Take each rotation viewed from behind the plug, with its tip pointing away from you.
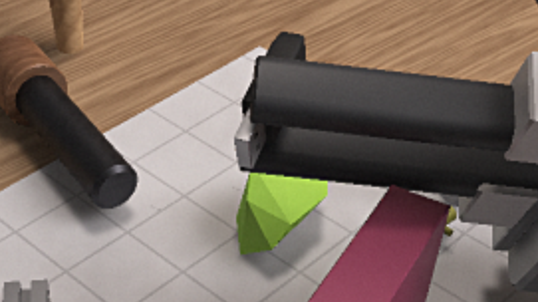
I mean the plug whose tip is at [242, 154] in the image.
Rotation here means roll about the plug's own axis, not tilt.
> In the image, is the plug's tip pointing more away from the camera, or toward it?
Toward
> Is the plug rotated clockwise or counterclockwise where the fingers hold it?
Clockwise
